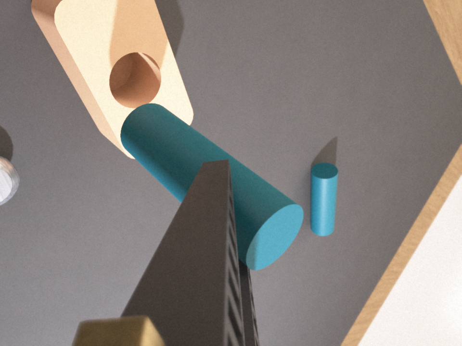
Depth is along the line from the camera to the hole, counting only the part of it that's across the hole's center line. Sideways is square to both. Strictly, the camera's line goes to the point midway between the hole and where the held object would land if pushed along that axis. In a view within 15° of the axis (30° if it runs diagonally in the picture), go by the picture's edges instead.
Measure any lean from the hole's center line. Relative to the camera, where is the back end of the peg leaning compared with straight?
Away from the camera

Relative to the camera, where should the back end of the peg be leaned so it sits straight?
Toward the camera

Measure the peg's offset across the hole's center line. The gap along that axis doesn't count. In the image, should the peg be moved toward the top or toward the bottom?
Top

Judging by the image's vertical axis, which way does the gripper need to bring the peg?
Up

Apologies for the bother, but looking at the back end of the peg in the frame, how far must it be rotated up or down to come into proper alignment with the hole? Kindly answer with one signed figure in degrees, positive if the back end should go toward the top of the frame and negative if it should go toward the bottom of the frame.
+3°

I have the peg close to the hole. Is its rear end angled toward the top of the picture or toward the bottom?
Bottom
